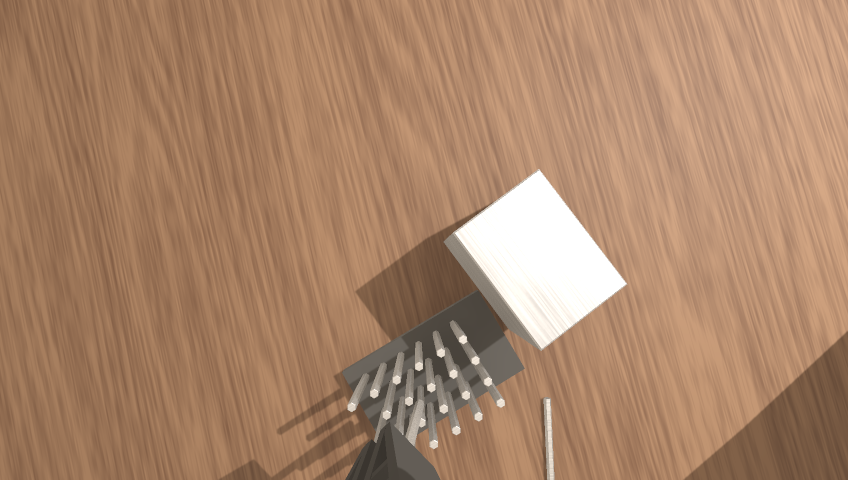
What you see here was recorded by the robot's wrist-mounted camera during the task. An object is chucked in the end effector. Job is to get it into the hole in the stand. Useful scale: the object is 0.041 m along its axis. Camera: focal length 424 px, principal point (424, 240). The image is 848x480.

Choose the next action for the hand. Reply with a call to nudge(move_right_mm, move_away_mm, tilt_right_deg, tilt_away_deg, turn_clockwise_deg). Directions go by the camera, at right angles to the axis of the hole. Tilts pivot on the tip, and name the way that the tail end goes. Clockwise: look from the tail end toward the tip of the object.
nudge(-16.9, 8.9, 6, -8, 13)
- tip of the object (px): (420, 403)
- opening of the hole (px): (375, 394)
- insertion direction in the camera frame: [-0.01, 0.07, 1.00]
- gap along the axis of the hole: 30.6 mm
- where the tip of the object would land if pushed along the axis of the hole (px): (419, 379)
